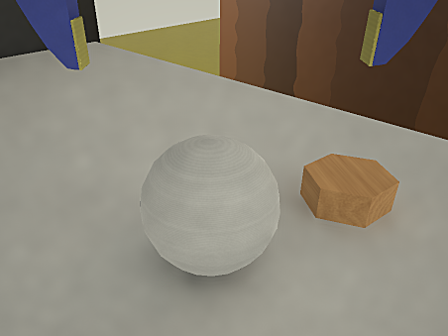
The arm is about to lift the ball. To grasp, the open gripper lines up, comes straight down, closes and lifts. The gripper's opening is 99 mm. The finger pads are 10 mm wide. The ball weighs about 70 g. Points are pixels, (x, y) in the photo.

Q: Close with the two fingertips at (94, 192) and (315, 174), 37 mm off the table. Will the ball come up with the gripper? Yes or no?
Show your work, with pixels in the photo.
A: Way in: clear.
The fingers overlap it by 23 mm from their tips.
Width at the pads: 57 mm
Once gripped, the pads press on it about 10° from head-on.
Weight: about 70 g
Center of mass: (209, 204), 6 mm horizontally from the middle of where it's gripped
The pads can hold that.
Answer: Yes
